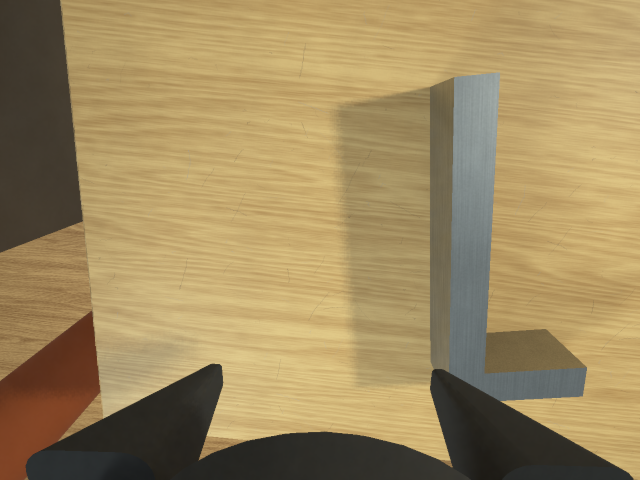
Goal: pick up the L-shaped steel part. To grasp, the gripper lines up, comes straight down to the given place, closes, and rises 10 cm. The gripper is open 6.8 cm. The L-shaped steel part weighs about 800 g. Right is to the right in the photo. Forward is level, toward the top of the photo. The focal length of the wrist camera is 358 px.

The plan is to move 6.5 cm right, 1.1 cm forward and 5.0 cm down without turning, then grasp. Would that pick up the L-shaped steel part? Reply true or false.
true
